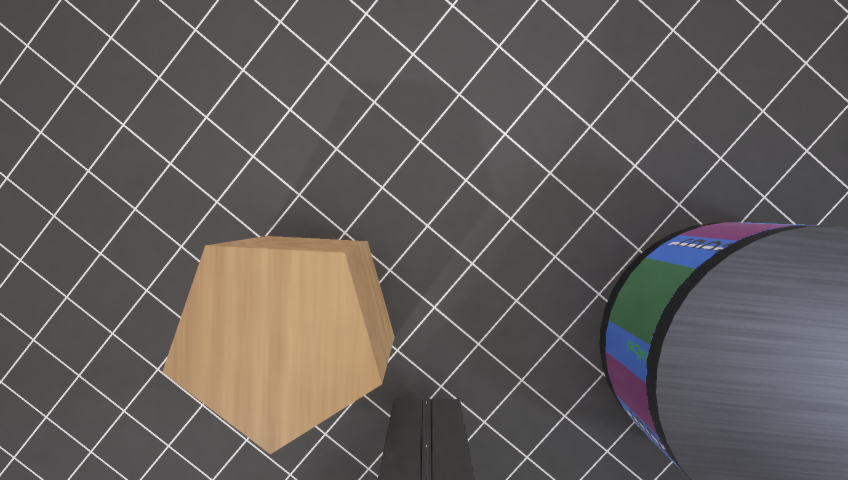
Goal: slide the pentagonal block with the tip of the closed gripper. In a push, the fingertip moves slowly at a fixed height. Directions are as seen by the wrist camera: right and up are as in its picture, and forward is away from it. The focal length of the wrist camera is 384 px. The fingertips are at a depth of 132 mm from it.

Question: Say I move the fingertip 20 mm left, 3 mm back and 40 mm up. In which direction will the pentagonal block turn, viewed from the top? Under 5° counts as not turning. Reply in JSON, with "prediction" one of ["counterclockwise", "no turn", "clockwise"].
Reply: {"prediction": "counterclockwise"}
